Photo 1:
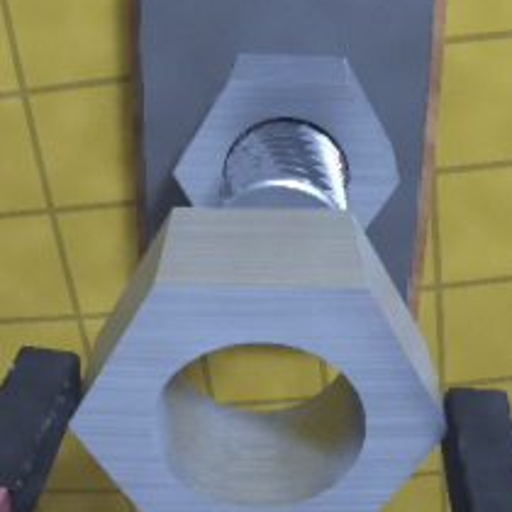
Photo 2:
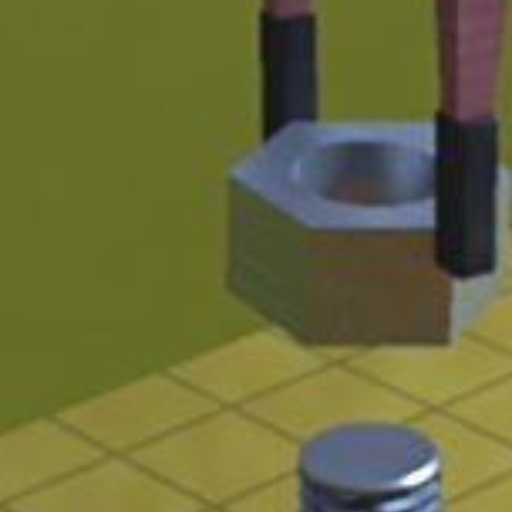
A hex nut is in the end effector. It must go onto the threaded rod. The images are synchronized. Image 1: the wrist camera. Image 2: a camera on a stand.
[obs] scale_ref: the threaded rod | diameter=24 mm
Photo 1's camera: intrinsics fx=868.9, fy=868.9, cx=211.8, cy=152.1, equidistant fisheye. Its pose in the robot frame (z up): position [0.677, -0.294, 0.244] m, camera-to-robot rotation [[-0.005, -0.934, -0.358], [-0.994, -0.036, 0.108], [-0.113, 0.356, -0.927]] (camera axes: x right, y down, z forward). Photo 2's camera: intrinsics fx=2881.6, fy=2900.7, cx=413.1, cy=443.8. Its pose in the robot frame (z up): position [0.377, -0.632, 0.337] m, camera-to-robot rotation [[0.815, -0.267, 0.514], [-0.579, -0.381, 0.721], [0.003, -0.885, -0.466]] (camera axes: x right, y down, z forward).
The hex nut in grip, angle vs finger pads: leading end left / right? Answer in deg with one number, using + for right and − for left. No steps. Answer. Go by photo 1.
-3.2

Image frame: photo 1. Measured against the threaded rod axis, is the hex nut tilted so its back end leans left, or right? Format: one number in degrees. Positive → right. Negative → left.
3.1

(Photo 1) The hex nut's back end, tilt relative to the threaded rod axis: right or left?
right

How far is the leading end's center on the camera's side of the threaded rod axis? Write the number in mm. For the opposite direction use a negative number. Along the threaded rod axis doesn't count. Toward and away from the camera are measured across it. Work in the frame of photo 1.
0.3

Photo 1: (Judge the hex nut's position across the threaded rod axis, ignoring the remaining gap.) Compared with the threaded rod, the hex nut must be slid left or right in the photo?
Right

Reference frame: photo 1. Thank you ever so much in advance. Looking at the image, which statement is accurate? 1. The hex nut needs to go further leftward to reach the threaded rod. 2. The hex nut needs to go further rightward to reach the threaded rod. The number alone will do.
2
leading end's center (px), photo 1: (260, 338)
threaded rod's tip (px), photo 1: (279, 246)
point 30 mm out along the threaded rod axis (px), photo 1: (269, 348)
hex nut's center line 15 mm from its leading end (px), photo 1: (259, 404)
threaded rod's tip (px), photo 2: (369, 452)
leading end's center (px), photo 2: (366, 291)
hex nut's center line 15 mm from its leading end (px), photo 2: (369, 204)
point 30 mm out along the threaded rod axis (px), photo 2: (368, 283)
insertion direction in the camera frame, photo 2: [0.00, 0.88, 0.47]
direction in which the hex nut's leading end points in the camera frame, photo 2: [-0.05, 0.87, 0.50]
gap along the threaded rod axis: 28.1 mm
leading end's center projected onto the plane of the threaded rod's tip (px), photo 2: (366, 448)
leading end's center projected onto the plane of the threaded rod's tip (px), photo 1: (271, 244)

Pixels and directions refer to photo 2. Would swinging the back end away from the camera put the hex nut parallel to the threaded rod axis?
yes

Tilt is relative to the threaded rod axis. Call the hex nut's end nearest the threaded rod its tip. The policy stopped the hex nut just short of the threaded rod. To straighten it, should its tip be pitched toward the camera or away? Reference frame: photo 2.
Its tip should be pitched toward the camera.
